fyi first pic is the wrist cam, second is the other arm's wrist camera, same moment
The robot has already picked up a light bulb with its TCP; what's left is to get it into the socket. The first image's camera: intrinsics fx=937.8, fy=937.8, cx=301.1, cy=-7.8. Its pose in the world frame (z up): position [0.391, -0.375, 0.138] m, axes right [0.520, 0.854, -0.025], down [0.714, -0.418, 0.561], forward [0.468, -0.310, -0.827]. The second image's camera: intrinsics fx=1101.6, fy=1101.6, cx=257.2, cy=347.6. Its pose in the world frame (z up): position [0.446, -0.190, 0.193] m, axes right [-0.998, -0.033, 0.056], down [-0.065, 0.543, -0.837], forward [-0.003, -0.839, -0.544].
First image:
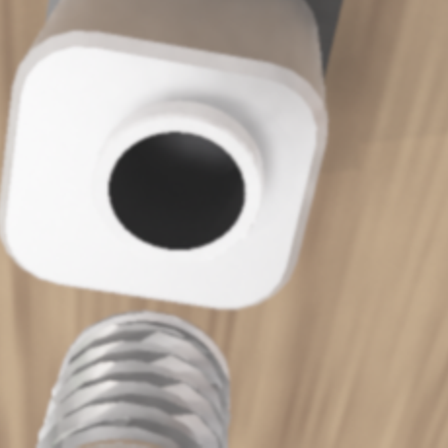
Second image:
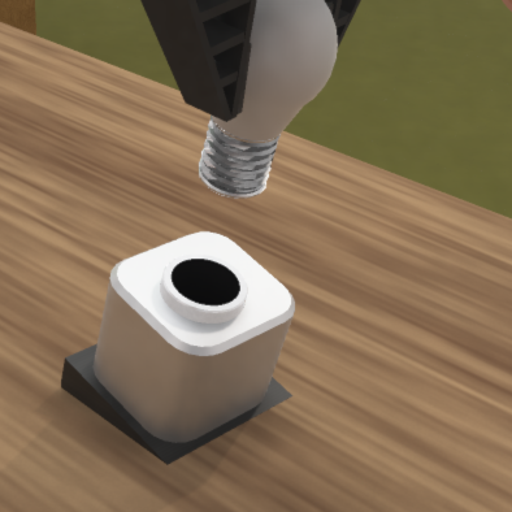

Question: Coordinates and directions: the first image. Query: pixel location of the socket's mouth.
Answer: (177, 192)
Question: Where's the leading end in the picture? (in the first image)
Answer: (147, 375)
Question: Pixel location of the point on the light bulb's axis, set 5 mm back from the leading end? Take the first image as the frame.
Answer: (140, 413)
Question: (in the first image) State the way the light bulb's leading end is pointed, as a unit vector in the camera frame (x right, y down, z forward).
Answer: [-0.03, -0.34, 0.94]
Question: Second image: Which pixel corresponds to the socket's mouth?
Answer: (205, 281)
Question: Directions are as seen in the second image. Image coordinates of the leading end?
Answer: (231, 178)
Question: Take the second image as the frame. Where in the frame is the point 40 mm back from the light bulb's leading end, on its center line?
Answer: (271, 28)
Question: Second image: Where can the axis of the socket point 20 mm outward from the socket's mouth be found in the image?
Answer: (222, 221)
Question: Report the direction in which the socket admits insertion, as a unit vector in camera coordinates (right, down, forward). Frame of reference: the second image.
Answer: [-0.23, 0.70, 0.67]
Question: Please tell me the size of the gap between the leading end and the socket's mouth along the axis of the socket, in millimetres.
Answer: 33 mm
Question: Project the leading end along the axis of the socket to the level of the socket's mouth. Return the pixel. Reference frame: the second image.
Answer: (203, 281)
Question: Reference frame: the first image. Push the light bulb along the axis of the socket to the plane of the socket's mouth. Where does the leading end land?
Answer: (178, 195)
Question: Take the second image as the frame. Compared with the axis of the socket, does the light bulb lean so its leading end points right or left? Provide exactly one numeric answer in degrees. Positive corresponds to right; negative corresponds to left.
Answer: 0.1
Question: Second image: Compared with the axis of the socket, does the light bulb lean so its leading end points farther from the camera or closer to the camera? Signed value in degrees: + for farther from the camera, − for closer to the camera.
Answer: 0.1
